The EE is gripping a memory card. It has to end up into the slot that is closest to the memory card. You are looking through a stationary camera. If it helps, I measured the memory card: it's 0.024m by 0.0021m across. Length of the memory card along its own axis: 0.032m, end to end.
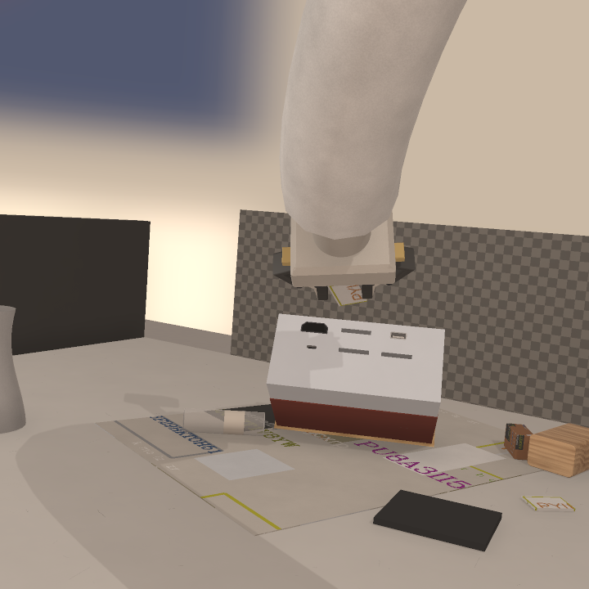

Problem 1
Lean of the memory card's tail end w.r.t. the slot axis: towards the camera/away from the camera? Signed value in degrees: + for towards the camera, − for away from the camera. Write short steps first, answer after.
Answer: Leading end at x=353, y=302
20 mm back along its center line: x=346, y=290
If it were straight, that would be at x=353, y=290
The difference has a component of 0.8 px away from the camera
At about 1.08 px/mm, that's 0.8 / 1.08 = 0.7 mm
Its tail end leans asin(0.7 / 20) = 2° that way, so its leading end points towards the camera
Answer: -2
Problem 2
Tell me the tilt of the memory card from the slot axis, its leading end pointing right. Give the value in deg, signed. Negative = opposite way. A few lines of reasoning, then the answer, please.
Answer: Leading end at x=353, y=302
20 mm back along its center line: x=346, y=290
If it were straight, that would be at x=353, y=290
The difference has a component of 6.9 px left
At about 1.26 px/mm, that's 6.9 / 1.26 = 5.5 mm
Its tail end leans asin(5.5 / 20) = 16° that way, so its leading end points right
Answer: 16
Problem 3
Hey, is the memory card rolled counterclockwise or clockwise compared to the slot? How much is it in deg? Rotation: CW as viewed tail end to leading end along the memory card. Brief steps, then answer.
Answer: Across its leading end, its midline runs from x=339, y=305 to x=367, y=300
Matched to the slot, that would run from x=339, y=303 to x=367, y=302
So it's rolled about 8° counterclockwise
Answer: 8° counterclockwise
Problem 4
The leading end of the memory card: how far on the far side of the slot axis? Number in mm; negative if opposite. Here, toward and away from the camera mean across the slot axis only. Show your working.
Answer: Leading end at x=353, y=302, slot at x=356, y=331
Gap along the axis ≈ 42.0 mm
Pushed straight in, it lands at x=353, y=326
Its miss has a component of 4.9 px away from the camera
Scale that way ≈ 1.02 px/mm
Offset = 4.9 / 1.02 = 4.8 mm
Answer: 4.8
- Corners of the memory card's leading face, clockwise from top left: x=339, y=304, x=367, y=299, x=367, y=301, x=339, y=306
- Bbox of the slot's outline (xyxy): [341, 328, 371, 335]
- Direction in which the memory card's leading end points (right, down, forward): [0.35, 0.51, 0.78]
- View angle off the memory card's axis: 35°
